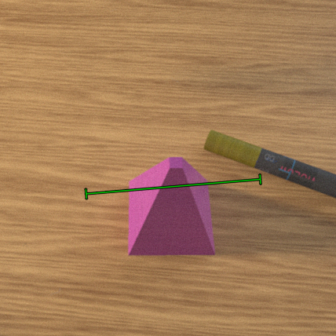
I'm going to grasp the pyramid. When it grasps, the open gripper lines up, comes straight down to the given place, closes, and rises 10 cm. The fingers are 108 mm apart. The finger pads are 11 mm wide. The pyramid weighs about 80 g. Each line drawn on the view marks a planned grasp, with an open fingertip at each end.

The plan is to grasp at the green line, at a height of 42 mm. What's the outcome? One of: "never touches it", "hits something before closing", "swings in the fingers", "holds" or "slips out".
holds
